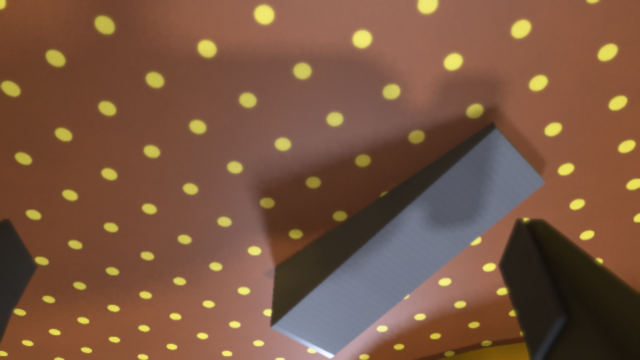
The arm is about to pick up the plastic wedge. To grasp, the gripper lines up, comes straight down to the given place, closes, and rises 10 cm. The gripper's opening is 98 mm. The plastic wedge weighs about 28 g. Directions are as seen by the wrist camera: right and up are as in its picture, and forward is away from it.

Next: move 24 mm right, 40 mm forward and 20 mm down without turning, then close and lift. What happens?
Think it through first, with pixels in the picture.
Open fingertips: (194, 293) and (534, 292)
Their height above the table: 23 mm
Way in: clear.
Between the pads: nothing. They close 3 mm short of it.
Answer: The fingers miss it, and close on air.
